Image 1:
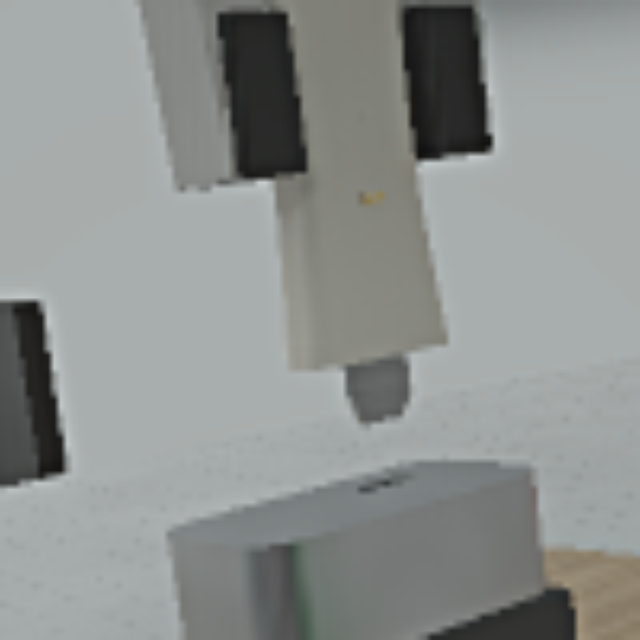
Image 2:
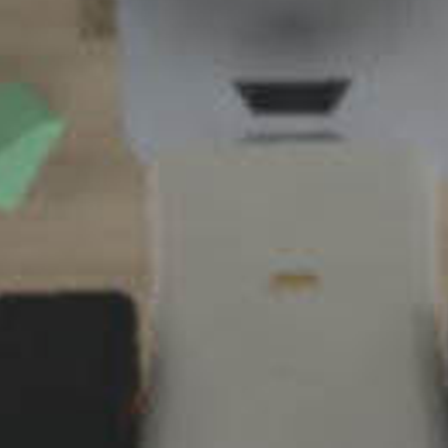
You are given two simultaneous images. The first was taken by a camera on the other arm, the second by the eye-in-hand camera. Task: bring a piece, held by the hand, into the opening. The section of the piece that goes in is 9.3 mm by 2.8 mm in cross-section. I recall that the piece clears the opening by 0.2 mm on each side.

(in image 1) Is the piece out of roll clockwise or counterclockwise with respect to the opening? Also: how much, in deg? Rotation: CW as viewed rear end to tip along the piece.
0.0 deg
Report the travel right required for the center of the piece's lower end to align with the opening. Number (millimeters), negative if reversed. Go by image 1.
0
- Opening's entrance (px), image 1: (386, 482)
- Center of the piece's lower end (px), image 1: (378, 421)
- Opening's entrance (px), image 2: (292, 98)
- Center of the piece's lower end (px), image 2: (292, 142)
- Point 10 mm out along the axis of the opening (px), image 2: (293, 157)
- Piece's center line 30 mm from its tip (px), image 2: (296, 364)
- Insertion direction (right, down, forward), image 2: [0.01, -0.44, 0.90]
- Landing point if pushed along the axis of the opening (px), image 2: (292, 98)
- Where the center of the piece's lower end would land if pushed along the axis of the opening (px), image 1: (386, 482)
